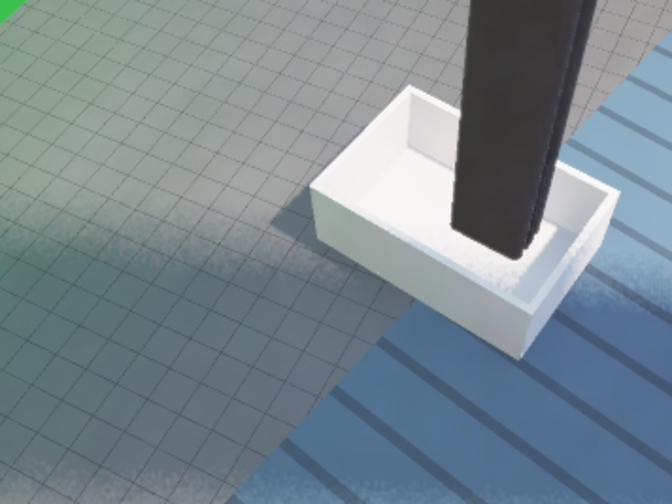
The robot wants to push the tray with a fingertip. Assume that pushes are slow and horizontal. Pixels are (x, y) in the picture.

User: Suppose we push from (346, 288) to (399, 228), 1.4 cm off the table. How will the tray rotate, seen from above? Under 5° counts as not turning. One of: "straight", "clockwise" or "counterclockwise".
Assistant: clockwise
